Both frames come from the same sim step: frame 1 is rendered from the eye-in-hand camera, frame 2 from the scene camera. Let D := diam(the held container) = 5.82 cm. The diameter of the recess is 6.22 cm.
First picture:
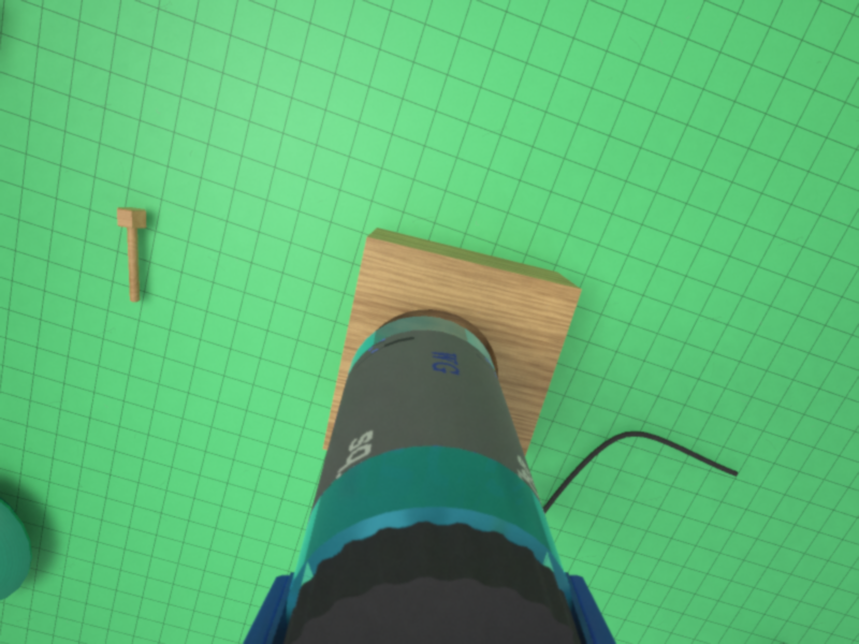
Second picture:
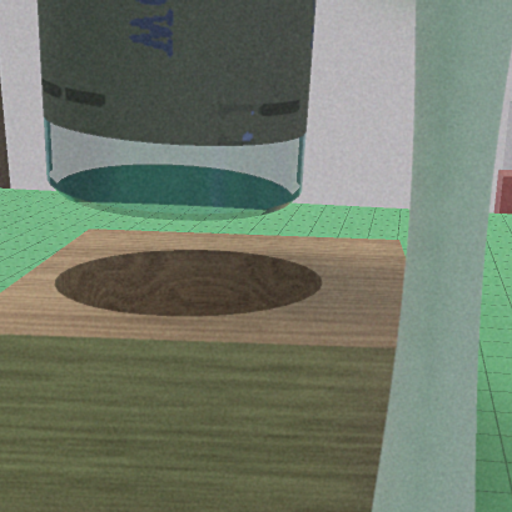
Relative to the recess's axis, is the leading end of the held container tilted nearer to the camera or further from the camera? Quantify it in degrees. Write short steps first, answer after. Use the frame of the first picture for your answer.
If it were straight, the held container would be seen about 23° from end-on
It's seen about 28° from end-on
Its rear end leans 28 - 23 = 5° further from the camera, so its leading end points nearer to the camera
=> nearer, 5 degrees

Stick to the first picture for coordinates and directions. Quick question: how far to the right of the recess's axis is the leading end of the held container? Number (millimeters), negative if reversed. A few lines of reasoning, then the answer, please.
Leading end at (421, 382), recess at (427, 377)
Gap along the axis ≈ 20.0 mm
Pushed straight in, it lands at (422, 364)
Its miss has a component of 5.6 px to the left
Scale that way ≈ 2.28 px/mm
Offset = 5.6 / 2.28 = 2.5 mm
=> -2.5

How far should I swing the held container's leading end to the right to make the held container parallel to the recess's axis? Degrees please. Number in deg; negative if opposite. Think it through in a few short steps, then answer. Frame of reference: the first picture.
Leading end at (421, 382)
50 mm back along its center line: (424, 460)
If it were straight, that would be at (419, 448)
The difference has a component of 5.5 px to the right
At about 3.31 px/mm, that's 5.5 / 3.31 = 1.7 mm
Its rear end leans asin(1.7 / 50) = 2° that way, so its leading end points to the left
=> 2

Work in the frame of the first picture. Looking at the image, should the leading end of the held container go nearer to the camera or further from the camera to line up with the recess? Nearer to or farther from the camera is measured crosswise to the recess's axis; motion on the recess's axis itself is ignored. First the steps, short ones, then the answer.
The first picture: leading end at (421, 382), recess at (427, 377)
The second picture: leading end at (177, 189), recess at (191, 278)
Let g be the gap along the axis, d the offset away from the first picture's camera, and s the offset to the right in the first picture
s ≈ -2.5 mm
In the first picture it looks 2.2 mm out along the axis: 0.38 g + 0.92 d + 0.01 s = 2.2
In the second picture it looks 20.8 mm out along the axis: 0.97 g - 0.25 d + 0.01 s = 20.8
Solving: g = 20.0 mm, d = -5.8 mm
=> further
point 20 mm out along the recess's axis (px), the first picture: (427, 396)
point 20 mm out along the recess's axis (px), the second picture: (189, 193)
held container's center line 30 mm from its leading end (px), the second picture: (179, 53)
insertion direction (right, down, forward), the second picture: [-0.03, 0.93, 0.35]
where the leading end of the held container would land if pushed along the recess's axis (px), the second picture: (179, 272)

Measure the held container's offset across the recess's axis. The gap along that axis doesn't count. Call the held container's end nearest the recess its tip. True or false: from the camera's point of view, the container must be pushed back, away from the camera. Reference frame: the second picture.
False

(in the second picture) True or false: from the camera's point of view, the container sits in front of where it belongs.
False

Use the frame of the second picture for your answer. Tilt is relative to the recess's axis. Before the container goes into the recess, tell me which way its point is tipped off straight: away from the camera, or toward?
Away

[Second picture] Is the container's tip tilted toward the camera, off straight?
No.
